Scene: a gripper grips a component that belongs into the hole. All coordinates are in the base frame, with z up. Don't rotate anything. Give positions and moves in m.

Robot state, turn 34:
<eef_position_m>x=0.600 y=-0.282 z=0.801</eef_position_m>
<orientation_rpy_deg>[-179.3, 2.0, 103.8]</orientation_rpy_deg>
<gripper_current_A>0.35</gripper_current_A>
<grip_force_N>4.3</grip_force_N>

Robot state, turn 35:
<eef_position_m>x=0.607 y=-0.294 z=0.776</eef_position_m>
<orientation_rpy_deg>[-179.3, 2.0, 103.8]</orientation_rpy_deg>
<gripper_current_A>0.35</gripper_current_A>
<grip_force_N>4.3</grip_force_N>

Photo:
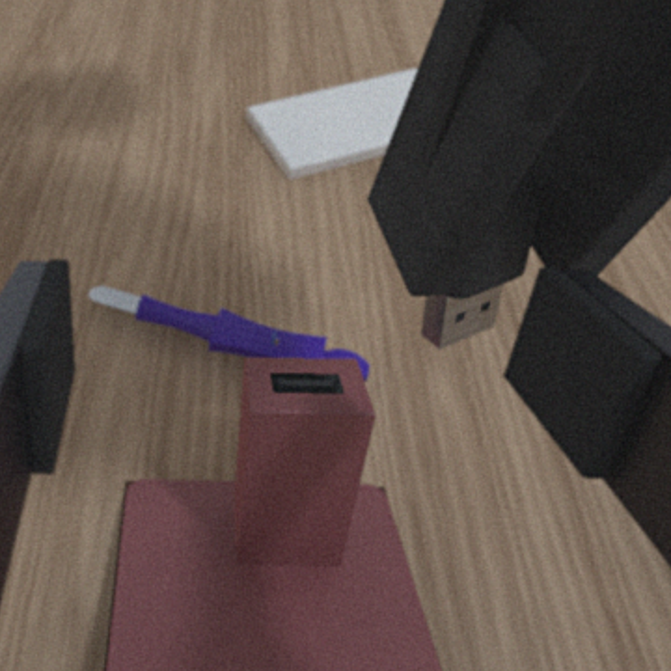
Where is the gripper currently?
x=0.607 y=-0.294 z=0.776
